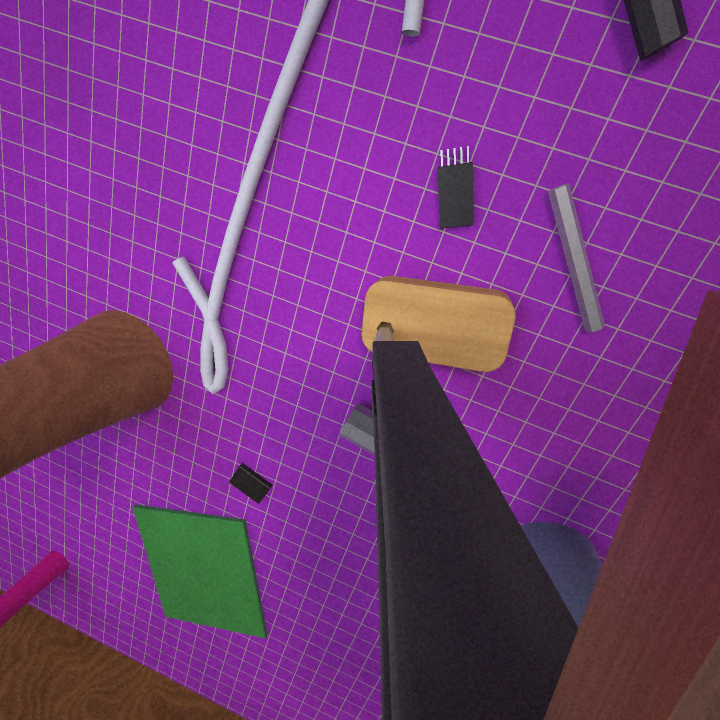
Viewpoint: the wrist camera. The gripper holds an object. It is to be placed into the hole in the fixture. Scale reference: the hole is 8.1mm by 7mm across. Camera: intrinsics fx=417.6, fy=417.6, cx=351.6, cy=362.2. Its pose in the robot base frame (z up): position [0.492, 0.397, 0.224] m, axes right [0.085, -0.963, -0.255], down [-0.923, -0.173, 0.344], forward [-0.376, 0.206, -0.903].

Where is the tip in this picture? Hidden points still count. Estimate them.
[384, 334]

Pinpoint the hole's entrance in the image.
[385, 329]

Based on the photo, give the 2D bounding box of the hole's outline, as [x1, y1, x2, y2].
[376, 321, 393, 337]

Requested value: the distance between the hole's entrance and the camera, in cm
18.7 cm

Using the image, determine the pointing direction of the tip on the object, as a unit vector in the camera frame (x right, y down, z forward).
[0.00, -0.44, 0.90]

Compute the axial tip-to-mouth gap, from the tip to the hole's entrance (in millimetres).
3.1

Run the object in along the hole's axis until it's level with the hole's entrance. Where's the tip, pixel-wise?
[385, 332]

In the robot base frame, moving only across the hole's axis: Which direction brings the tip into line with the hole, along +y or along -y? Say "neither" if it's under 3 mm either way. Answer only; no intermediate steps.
neither

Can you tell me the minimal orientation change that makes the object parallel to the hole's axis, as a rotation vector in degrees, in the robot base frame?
[-15, 4, 0]

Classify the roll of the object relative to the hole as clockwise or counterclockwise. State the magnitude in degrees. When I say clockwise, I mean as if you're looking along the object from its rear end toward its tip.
4° counterclockwise

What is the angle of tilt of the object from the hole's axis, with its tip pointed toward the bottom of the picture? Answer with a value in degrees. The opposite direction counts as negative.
-5

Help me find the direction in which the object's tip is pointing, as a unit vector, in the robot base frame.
[0.07, 0.26, -0.96]

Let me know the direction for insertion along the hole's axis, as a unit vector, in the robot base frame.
[0.00, 0.00, -1.00]

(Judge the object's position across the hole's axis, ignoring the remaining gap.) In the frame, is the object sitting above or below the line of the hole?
Below

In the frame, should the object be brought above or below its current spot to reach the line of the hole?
Above
